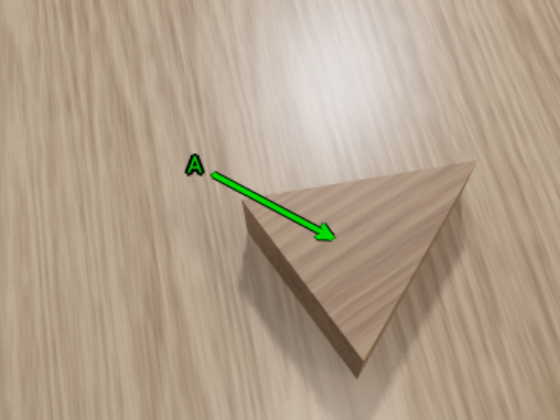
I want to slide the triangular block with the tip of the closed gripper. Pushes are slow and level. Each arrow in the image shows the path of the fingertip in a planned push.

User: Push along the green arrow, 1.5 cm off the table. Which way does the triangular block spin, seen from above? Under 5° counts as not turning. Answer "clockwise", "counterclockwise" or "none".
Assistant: counterclockwise
